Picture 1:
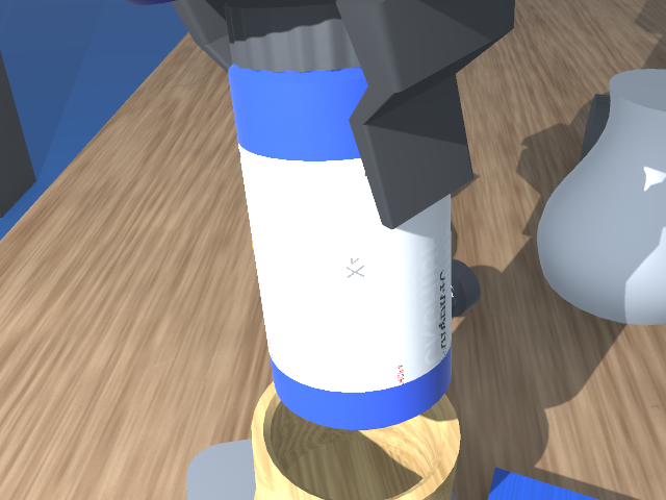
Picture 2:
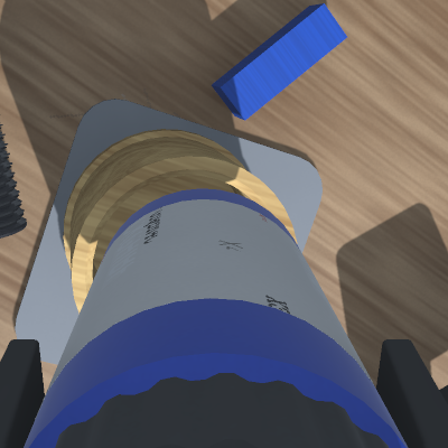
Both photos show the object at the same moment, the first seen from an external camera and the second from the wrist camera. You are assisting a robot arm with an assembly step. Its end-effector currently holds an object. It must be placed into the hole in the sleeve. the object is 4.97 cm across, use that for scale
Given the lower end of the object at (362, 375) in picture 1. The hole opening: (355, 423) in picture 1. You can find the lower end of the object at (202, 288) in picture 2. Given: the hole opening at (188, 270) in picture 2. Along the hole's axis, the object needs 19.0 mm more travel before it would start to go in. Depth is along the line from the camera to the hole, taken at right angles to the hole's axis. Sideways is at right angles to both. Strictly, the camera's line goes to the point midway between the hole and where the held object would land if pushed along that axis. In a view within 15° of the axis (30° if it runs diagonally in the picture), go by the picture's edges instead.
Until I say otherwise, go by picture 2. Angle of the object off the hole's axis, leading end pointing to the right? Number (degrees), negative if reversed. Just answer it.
9
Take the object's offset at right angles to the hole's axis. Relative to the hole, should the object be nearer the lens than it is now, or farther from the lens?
Farther
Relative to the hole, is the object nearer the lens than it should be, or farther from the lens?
Nearer
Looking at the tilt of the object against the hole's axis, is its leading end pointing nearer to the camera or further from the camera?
Further
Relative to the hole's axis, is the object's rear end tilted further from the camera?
No
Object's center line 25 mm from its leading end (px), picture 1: (356, 298)
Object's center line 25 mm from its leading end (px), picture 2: (204, 332)
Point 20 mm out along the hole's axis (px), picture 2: (203, 297)
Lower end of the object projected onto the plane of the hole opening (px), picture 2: (188, 263)
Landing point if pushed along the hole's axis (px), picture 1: (360, 421)
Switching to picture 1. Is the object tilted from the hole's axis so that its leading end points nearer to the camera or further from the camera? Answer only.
Nearer
